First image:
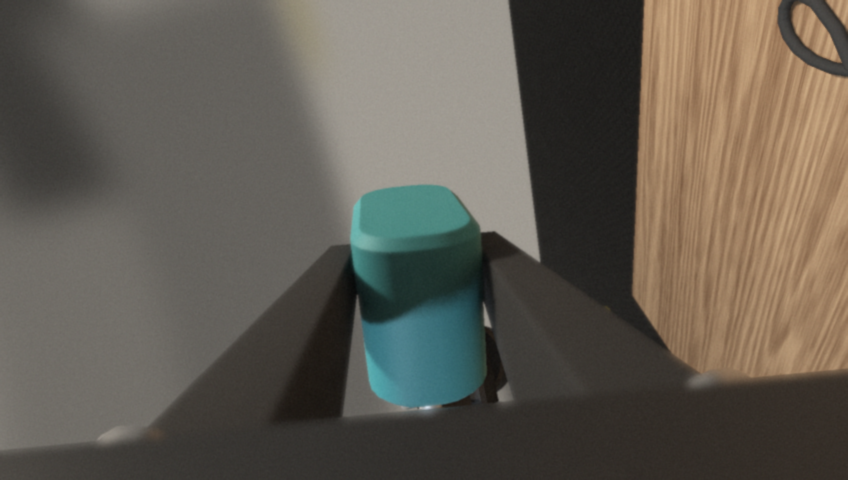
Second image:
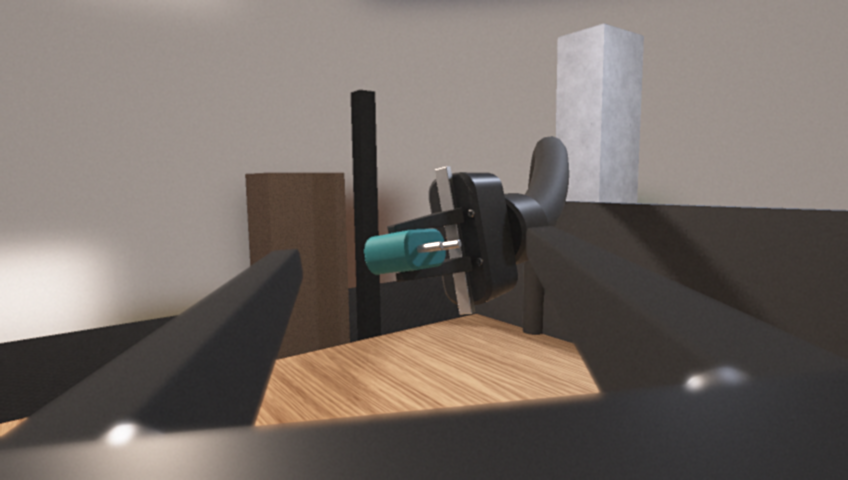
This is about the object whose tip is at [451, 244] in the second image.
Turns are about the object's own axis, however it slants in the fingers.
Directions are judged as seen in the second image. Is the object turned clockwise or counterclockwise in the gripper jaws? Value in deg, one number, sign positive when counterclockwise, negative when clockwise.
-3
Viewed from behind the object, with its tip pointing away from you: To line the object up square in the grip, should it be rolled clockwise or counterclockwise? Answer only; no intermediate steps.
clockwise
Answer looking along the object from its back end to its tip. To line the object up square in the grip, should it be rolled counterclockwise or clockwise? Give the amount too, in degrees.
clockwise, 3 degrees
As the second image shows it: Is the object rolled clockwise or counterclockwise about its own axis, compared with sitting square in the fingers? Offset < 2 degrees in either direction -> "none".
clockwise
